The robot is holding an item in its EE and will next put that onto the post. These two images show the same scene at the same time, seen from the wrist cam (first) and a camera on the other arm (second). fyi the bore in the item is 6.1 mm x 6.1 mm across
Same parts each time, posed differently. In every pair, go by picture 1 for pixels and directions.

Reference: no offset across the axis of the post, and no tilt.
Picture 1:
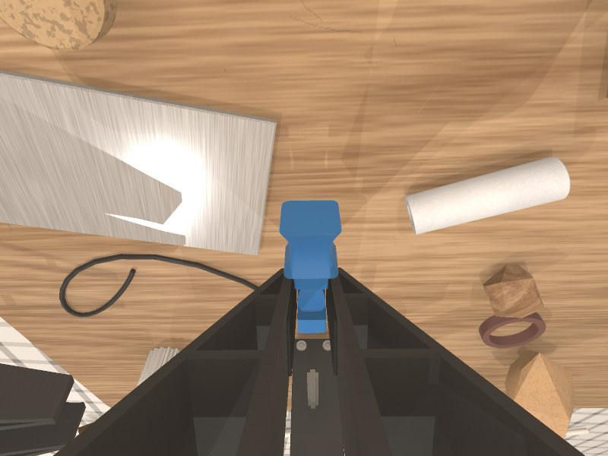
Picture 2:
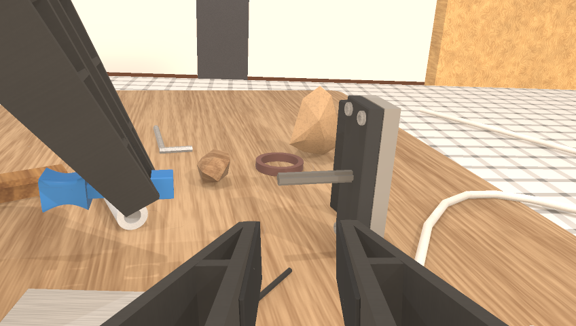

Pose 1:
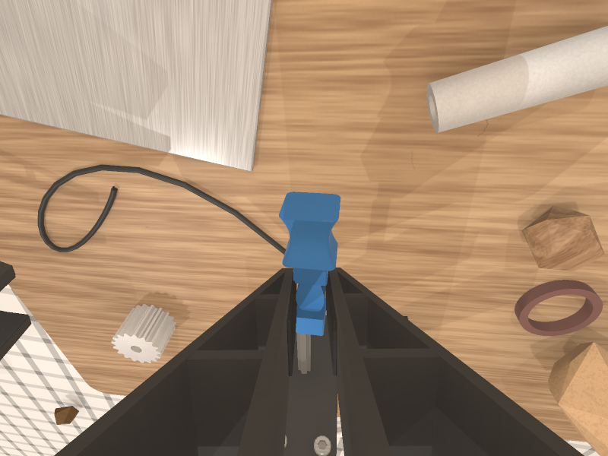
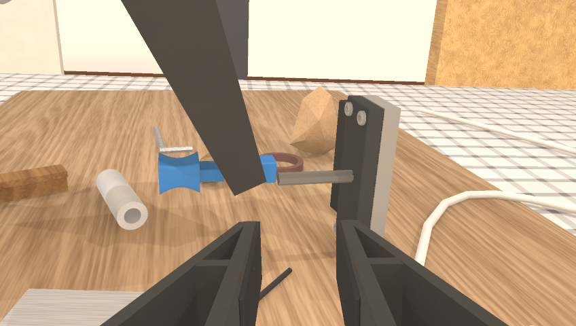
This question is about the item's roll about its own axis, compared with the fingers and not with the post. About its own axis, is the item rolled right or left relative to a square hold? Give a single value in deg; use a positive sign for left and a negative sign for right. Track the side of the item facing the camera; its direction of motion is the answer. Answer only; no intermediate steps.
7.8

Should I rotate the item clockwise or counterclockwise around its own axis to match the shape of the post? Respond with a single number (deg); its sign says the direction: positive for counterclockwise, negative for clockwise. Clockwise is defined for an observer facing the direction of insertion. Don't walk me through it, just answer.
2.2

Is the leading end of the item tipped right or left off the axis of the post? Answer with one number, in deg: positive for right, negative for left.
0.0

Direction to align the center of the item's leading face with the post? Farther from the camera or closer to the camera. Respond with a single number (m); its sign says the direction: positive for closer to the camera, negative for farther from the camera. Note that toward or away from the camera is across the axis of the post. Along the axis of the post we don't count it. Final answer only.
-0.004

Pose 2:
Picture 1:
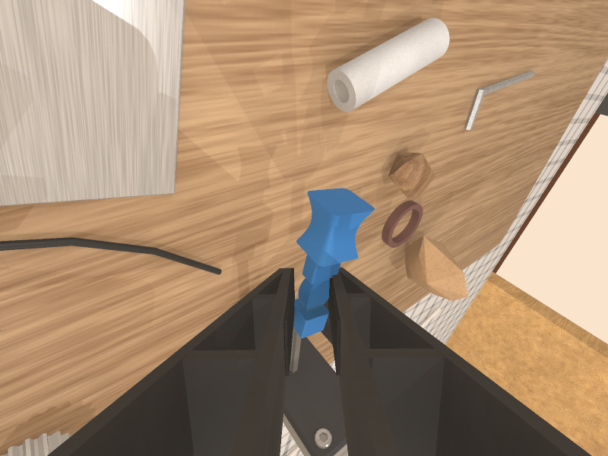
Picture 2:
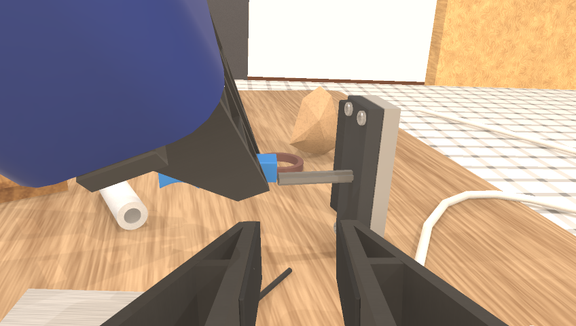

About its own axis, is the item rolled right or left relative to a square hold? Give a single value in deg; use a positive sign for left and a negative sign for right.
-33.0

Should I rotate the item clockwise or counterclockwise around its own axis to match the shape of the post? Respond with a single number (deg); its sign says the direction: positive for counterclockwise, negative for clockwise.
5.2

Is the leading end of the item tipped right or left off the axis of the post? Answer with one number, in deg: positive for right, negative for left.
-6.5

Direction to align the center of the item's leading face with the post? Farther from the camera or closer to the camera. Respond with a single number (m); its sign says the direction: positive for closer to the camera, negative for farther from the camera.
-0.004

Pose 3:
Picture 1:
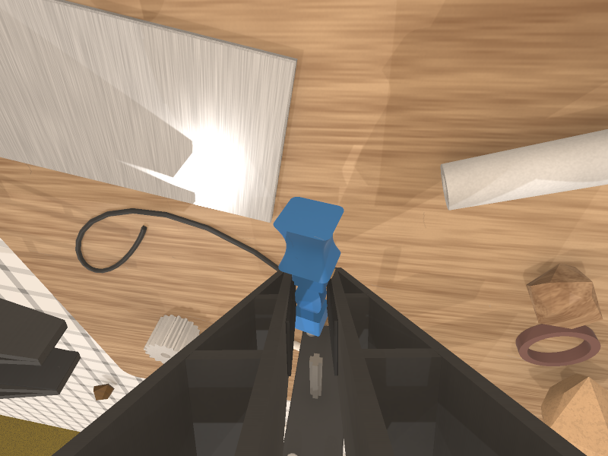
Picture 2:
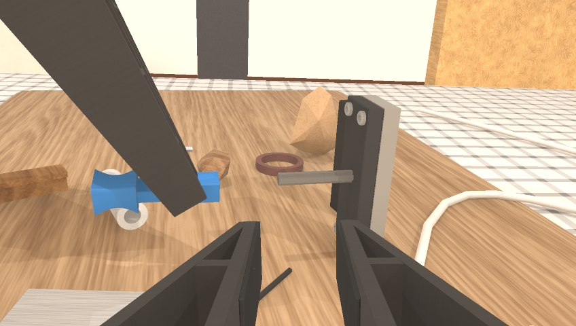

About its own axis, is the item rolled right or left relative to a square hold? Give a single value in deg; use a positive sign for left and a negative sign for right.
21.9

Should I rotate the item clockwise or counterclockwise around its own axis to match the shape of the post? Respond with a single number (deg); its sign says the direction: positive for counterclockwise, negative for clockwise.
13.4

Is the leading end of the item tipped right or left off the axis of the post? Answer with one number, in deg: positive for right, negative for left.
0.0

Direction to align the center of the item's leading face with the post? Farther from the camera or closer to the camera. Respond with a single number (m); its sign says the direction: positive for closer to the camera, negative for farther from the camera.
0.002
